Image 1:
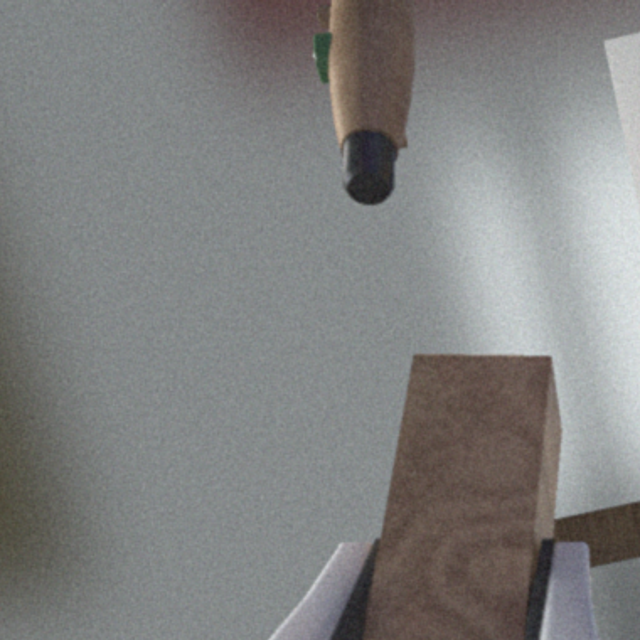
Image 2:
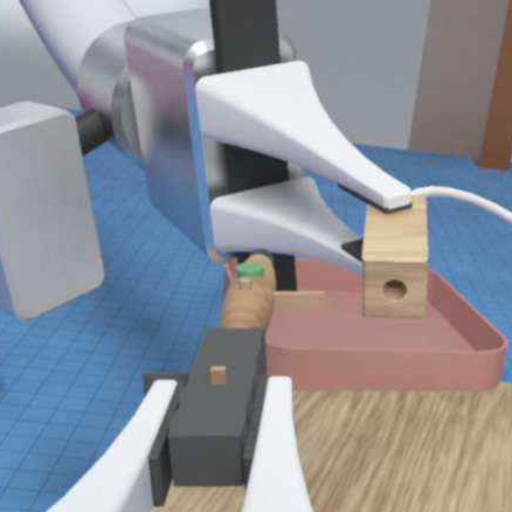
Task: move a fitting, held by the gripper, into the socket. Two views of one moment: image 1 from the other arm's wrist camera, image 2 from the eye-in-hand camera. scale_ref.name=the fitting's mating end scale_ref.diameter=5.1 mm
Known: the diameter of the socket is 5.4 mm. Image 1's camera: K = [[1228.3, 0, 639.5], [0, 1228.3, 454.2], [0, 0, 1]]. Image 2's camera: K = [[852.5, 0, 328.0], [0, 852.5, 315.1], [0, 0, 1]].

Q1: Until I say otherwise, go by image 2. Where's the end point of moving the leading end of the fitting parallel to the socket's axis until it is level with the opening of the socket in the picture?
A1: (263, 252)
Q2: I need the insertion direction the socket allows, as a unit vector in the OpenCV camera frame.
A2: [0.08, -0.52, 0.85]
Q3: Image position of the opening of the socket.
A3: (394, 290)
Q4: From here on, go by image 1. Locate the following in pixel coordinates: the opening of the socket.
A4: (493, 389)
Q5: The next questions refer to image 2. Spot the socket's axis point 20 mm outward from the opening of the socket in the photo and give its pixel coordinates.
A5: (393, 339)
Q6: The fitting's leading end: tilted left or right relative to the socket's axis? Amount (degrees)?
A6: 2° left
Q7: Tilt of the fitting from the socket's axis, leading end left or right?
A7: Left
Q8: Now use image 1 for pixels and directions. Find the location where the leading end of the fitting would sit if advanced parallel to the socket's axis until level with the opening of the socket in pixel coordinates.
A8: (364, 208)
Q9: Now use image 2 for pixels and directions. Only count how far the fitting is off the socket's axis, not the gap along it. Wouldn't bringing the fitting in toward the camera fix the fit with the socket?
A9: No
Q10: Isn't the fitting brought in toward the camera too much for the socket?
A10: Yes
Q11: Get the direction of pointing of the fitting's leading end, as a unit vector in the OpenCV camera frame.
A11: [0.01, -0.38, 0.93]
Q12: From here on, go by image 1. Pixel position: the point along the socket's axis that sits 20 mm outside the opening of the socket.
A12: (510, 260)
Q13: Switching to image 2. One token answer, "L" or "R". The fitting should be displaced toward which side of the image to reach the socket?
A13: R
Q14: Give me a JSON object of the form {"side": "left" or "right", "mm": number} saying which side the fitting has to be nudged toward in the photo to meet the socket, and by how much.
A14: {"side": "right", "mm": 30.0}
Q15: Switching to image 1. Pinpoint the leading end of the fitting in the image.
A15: (368, 189)
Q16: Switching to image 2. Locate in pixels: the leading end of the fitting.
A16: (261, 258)
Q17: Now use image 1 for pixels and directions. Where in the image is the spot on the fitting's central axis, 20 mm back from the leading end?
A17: (372, 67)
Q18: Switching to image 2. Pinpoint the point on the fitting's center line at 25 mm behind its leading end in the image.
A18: (250, 300)
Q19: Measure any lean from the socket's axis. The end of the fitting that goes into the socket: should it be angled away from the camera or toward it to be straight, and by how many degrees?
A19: Toward the camera, 10°
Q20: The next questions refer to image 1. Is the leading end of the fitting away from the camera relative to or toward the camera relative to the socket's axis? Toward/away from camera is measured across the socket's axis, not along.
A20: Toward
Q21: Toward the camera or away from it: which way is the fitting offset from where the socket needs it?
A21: Toward
